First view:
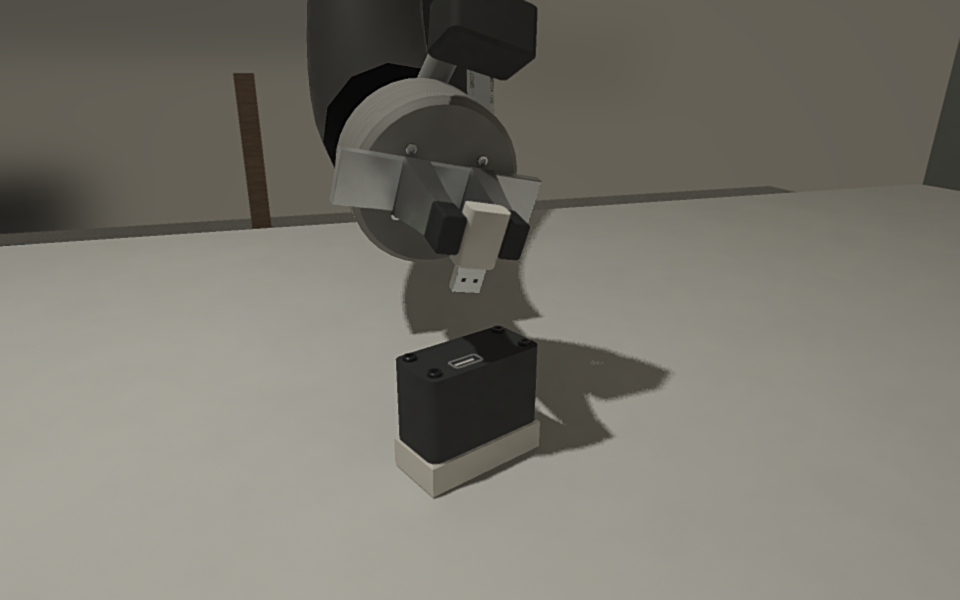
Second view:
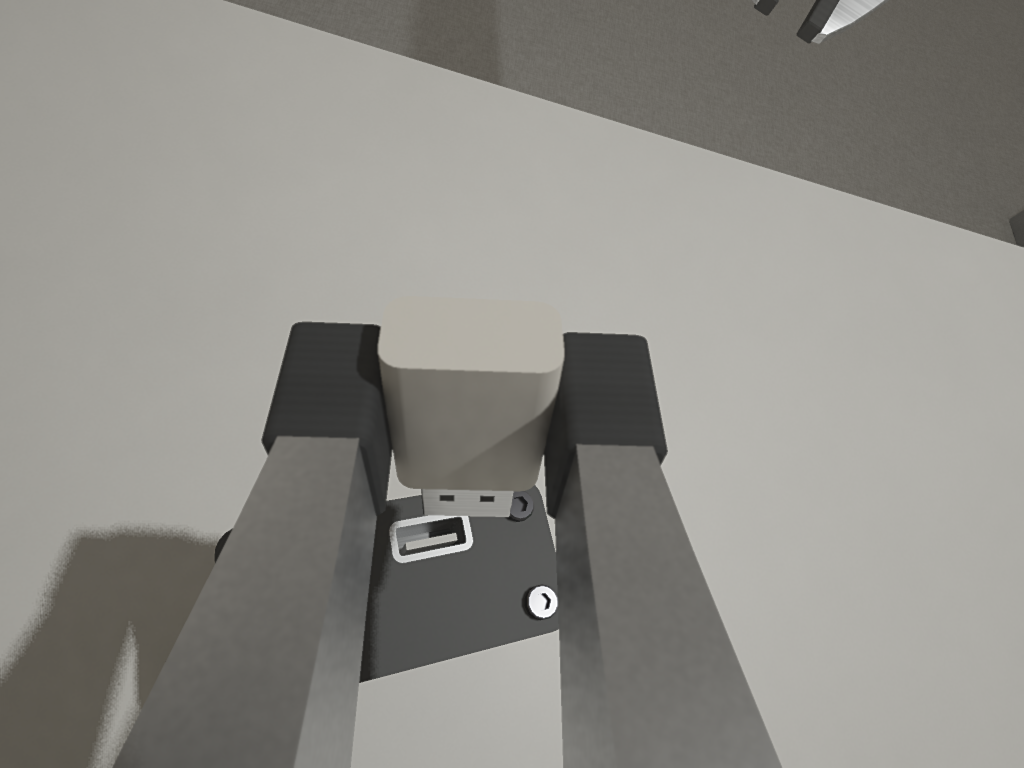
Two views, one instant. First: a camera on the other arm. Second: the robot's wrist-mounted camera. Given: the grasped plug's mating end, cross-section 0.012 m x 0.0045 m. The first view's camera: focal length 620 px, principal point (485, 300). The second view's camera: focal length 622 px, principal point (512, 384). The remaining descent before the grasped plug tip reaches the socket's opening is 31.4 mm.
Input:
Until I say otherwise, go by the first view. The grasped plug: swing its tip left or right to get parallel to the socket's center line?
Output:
right
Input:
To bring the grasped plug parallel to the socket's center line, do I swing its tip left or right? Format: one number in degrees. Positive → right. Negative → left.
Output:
+15
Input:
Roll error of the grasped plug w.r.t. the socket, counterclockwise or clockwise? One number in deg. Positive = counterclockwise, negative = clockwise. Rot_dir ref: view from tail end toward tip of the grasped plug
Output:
-15
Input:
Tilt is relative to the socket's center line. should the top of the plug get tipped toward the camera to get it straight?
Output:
no
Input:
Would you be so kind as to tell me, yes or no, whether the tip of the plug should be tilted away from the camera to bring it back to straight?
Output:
No
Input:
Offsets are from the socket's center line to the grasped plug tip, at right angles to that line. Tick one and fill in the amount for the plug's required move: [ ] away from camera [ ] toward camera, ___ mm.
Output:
Toward camera, 0.8 mm
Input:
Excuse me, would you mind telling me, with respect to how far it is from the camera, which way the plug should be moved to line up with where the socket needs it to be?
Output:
Nearer the camera
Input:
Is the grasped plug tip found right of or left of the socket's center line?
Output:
left
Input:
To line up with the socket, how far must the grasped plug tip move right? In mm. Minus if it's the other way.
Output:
+0.7
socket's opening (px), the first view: (465, 361)
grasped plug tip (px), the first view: (463, 290)
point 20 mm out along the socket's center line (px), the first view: (465, 316)
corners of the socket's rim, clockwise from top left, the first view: (449, 363), (473, 354), (481, 359), (457, 367)
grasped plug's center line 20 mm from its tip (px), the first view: (476, 245)
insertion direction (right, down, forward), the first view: [-0.01, 0.94, 0.35]
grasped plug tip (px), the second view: (467, 502)
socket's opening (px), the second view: (431, 535)
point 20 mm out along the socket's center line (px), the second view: (450, 512)
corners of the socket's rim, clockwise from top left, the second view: (395, 528), (461, 515), (467, 543), (399, 556)
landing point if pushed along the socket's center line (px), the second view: (432, 541)
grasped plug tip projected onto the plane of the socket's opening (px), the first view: (464, 360)
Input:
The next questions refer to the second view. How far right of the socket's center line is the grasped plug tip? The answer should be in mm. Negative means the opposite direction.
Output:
+0.3
